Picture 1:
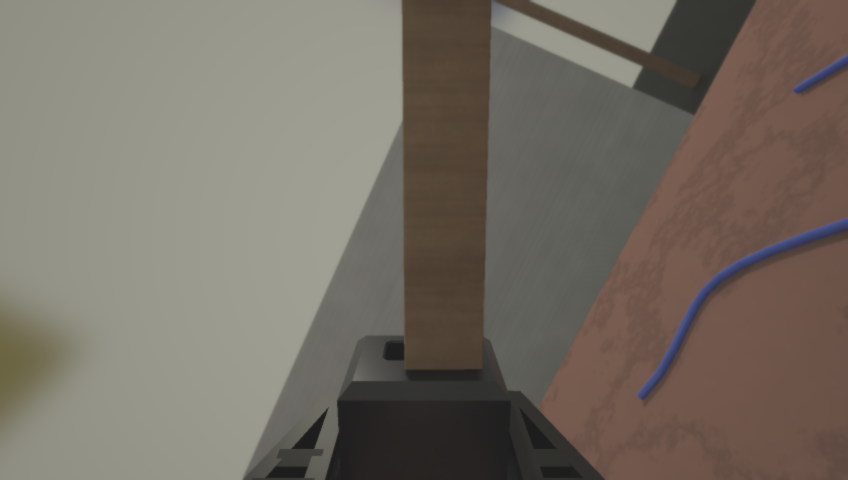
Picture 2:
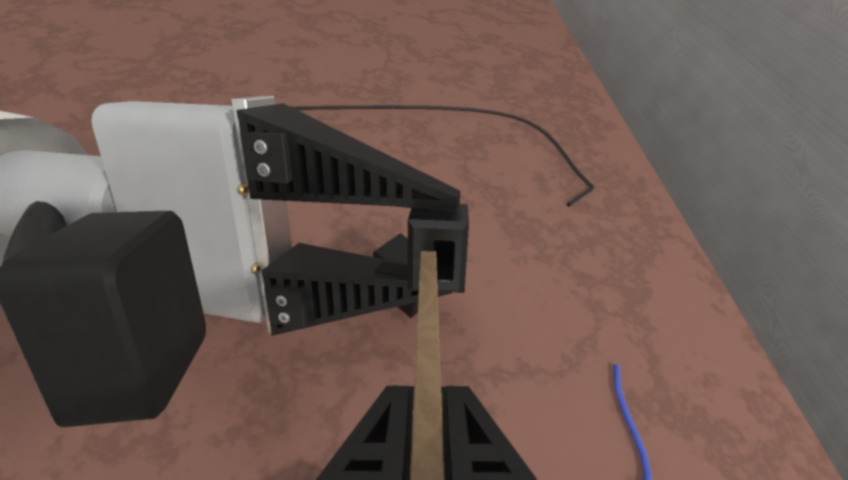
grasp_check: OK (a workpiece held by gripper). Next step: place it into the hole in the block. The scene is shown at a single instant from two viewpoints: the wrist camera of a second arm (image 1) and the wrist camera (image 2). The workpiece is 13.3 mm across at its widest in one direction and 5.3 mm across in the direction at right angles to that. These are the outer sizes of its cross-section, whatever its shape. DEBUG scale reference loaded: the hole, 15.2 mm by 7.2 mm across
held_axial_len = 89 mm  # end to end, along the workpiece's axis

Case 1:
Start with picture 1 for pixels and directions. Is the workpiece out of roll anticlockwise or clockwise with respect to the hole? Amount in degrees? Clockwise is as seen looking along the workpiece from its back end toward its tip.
1 degree anticlockwise
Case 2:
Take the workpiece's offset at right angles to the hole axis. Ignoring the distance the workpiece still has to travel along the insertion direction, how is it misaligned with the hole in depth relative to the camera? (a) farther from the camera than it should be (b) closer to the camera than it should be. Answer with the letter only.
b
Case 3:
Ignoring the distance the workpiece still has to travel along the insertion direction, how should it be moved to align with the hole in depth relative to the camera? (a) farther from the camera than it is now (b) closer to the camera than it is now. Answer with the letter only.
a
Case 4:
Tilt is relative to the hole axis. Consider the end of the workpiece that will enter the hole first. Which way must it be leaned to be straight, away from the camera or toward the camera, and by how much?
Away from the camera, 3°
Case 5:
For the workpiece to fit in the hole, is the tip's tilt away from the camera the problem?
No
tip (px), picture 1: [442, 362]
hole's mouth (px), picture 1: [426, 349]
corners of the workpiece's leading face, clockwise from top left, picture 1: [405, 355], [478, 355], [482, 369], [404, 369]
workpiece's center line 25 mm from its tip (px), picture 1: [443, 220]
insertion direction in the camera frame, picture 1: [0.00, 0.98, 0.22]
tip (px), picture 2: [428, 268]
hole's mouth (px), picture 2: [443, 261]
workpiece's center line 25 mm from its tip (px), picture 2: [428, 307]
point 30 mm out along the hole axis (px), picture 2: [440, 308]
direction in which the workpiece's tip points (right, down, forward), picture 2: [0.01, -0.39, 0.92]
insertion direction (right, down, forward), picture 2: [0.07, -0.39, 0.92]
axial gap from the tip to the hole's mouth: 0 mm
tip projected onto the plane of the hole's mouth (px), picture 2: [428, 268]
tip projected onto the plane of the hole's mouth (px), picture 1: [442, 363]
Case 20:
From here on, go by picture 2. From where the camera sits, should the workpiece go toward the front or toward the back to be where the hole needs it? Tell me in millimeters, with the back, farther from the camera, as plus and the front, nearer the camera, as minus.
-3 mm
